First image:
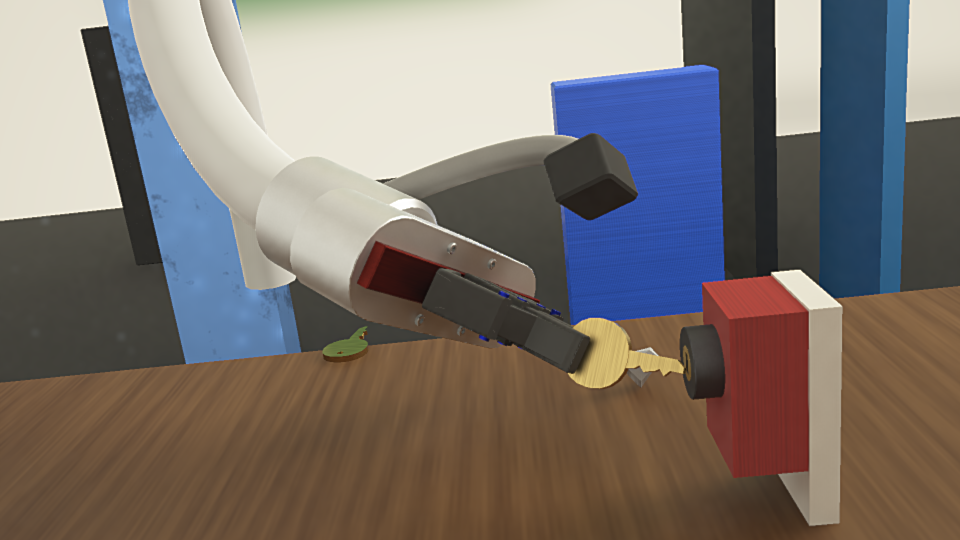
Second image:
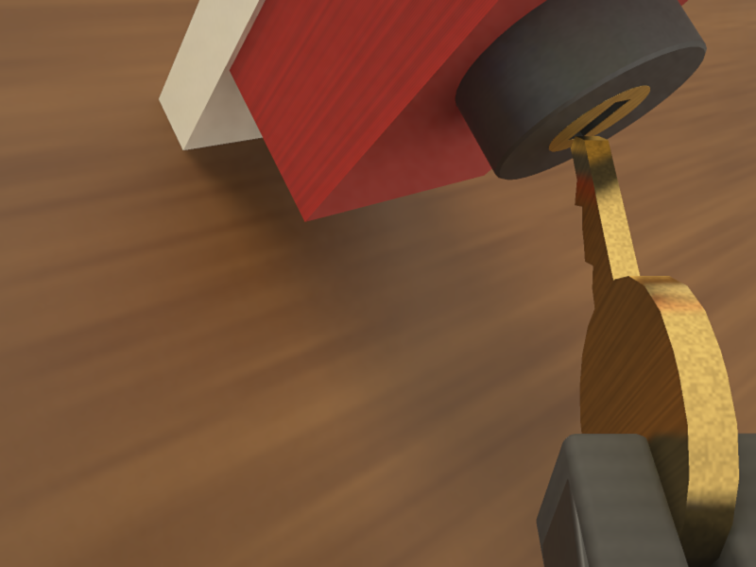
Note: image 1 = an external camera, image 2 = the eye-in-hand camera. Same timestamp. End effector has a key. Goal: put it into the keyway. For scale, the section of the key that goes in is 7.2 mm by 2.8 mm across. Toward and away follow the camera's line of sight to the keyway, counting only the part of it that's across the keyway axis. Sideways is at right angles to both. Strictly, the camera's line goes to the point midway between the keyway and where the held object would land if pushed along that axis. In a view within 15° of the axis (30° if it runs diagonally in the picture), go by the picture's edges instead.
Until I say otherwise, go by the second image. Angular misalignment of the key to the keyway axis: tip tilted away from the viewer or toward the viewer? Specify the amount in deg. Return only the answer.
away, 30°

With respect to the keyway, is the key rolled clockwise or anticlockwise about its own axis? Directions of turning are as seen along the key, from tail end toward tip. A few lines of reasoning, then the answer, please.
Across its tip, its midline runs from [572, 142] to [595, 142]
Matched to the keyway, that would run from [575, 138] to [593, 145]
So it's rolled about 28° anticlockwise
Answer: anticlockwise

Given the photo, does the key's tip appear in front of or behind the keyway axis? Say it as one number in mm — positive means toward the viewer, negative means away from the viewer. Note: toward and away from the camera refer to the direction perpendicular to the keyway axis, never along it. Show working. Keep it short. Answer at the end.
The second image: tip at [584, 142], keyway at [598, 119]
The first image: tip at [684, 371], keyway at [687, 363]
Let g be the gap along the axis, d the offset away from the second image's camera, and s the offset to the right in the second image
s ≈ -2.7 mm
In the second image it looks 1.4 mm out along the axis: 0.98 g + 0.22 d = 1.4
In the first image it looks 2.8 mm across the axis (down is positive): 0.83 d - 0.56 s = 2.8
Solving: g = 1.1 mm, d = 1.6 mm
Answer: -1.6

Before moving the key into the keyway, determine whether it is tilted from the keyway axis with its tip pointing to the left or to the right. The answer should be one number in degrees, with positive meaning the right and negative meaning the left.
13

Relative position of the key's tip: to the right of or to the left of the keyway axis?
left

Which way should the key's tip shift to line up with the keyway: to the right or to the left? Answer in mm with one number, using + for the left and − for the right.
-2.7

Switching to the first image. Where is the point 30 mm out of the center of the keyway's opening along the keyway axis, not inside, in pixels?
[606, 370]

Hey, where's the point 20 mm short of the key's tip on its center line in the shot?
[634, 360]

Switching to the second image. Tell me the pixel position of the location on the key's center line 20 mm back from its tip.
[613, 281]

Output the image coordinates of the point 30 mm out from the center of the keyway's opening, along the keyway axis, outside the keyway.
[732, 343]

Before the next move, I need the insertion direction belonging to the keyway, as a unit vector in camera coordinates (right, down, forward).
[-0.45, -0.88, 0.17]

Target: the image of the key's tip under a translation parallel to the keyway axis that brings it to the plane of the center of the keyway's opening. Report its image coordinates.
[579, 134]

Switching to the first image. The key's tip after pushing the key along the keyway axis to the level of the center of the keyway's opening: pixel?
[687, 370]

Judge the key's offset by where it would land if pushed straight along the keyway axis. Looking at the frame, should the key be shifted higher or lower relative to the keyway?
Higher

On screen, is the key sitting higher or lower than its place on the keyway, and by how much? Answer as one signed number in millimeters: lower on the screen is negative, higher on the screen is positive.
-2.8 mm
